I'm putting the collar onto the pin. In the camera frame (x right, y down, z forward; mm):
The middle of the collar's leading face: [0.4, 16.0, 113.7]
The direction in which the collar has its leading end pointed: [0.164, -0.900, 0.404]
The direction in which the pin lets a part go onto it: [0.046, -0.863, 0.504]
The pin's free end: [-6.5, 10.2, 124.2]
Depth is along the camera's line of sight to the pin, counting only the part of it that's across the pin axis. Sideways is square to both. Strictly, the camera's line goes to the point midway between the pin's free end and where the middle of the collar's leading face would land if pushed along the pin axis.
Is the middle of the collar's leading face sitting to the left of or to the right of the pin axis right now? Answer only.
Right

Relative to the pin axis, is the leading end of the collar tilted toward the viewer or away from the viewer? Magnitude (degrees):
6.4 degrees toward

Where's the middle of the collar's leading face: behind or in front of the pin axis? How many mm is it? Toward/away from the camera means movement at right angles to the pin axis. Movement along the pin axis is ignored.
7 mm in front

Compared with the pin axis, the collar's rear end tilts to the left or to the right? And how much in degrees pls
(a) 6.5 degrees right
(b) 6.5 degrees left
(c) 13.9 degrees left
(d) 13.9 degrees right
b
